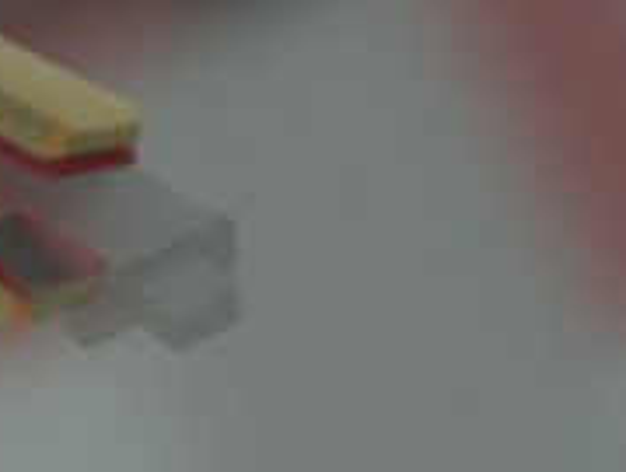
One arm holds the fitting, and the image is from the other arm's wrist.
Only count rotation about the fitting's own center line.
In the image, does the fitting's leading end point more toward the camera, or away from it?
Toward

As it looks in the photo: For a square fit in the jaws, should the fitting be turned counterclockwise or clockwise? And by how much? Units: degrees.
Clockwise, 22 degrees

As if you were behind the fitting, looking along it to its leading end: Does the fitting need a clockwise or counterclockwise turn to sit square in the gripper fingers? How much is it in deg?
Counterclockwise, 22 degrees

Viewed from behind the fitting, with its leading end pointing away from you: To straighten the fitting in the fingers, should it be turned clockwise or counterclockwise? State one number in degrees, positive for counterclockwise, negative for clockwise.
22

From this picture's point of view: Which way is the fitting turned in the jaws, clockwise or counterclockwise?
Counterclockwise
